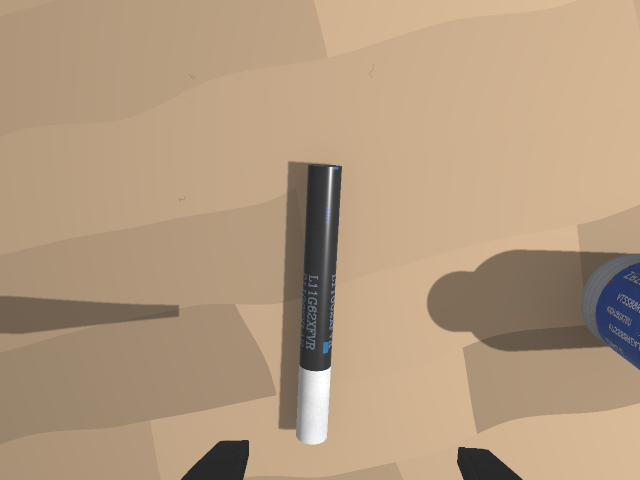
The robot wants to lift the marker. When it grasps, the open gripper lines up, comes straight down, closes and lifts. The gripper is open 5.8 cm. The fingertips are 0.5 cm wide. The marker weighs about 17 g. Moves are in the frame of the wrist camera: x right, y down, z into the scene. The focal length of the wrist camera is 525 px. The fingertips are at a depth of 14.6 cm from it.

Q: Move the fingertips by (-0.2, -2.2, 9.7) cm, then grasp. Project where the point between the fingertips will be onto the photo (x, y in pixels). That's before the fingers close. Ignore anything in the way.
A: (336, 318)

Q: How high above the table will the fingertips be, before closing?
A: 2.4 cm

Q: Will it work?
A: No
